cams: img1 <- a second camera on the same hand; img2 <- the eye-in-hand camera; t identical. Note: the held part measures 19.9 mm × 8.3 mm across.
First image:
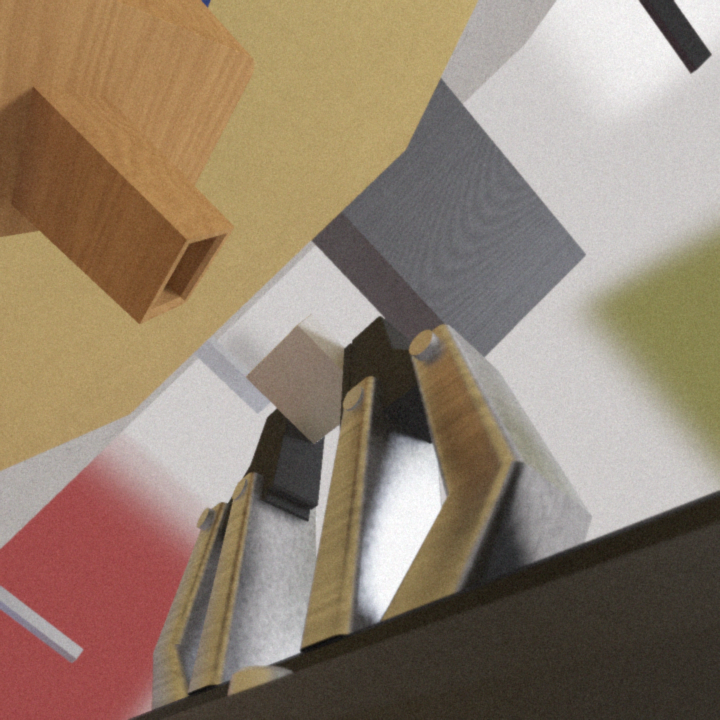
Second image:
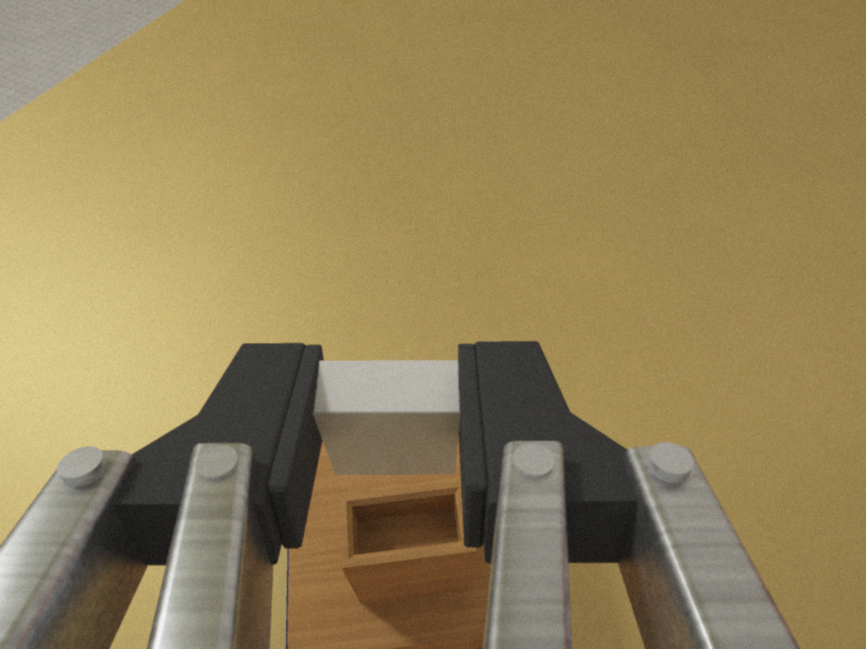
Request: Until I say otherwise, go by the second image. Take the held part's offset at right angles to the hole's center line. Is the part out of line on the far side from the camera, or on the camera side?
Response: On the far side from the camera, 4.8 mm.

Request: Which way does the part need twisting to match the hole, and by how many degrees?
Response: Counterclockwise, 7°

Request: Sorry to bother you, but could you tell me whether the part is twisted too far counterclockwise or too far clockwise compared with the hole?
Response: Clockwise

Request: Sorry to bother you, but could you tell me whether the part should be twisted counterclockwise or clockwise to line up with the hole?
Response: Counterclockwise
